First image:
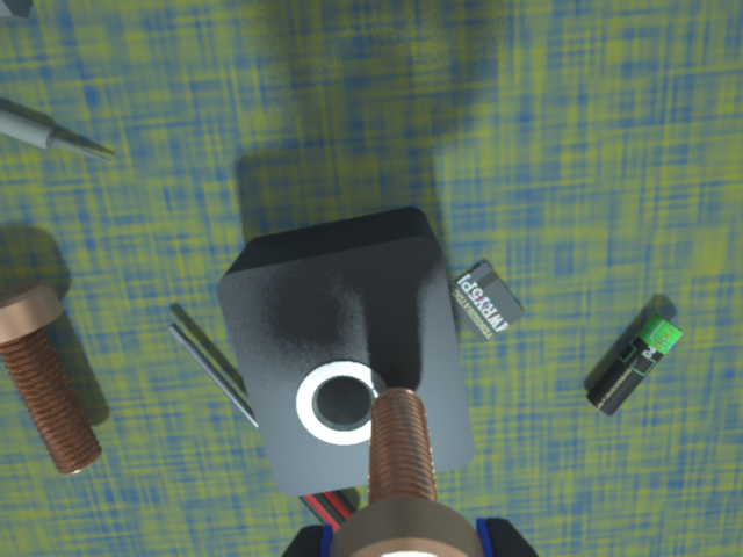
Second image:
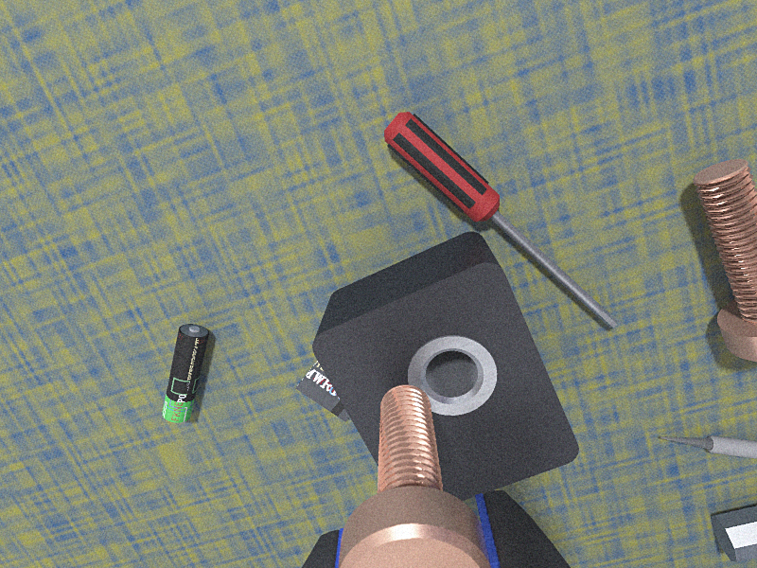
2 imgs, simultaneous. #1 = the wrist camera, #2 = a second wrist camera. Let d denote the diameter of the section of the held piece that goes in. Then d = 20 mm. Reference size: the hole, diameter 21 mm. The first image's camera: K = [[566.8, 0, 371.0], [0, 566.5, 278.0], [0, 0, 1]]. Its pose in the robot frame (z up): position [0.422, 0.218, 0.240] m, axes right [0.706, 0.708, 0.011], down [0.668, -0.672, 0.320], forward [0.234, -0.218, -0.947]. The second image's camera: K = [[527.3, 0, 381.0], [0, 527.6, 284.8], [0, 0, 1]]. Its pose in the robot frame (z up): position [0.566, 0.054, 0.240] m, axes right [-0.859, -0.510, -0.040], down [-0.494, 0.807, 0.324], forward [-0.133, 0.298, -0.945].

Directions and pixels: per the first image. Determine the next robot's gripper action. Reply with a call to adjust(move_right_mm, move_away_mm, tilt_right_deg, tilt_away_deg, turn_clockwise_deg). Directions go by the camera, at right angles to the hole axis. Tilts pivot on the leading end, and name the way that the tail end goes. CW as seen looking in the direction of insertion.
adjust(-19.9, 2.8, 1, 0, 0)
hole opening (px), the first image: (343, 404)
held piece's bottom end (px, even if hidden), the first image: (397, 410)
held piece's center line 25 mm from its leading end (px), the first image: (400, 452)
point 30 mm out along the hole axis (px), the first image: (340, 452)
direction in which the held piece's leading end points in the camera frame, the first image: [0.01, -0.32, 0.95]
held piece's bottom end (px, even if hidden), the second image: (405, 405)
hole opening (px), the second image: (452, 376)
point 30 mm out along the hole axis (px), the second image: (459, 419)
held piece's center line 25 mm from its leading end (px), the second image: (407, 445)
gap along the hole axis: 0.0094 m
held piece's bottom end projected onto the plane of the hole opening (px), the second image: (405, 393)
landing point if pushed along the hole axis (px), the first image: (396, 396)
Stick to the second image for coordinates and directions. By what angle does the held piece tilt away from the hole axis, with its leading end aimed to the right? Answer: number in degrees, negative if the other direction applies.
-1
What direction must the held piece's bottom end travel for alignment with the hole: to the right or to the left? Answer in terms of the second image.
right
